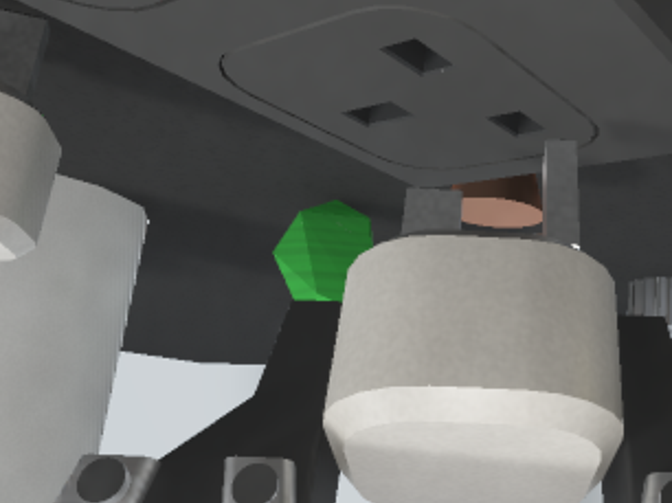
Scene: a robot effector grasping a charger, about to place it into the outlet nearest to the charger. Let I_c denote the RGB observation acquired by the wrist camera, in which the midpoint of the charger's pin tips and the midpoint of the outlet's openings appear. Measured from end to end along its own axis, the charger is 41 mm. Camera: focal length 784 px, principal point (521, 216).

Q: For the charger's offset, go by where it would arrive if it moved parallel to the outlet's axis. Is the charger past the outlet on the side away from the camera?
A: Yes

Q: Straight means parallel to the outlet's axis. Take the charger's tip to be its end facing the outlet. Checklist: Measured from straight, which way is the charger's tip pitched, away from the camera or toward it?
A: The tip is pitched 20° away from the camera.

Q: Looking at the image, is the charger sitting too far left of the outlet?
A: No

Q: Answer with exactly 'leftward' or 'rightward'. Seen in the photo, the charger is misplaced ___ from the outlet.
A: rightward

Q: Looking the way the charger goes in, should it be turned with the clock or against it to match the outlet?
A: Against it

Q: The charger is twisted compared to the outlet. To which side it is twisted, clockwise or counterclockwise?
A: Clockwise

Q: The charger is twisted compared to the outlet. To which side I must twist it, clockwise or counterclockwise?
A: Counterclockwise
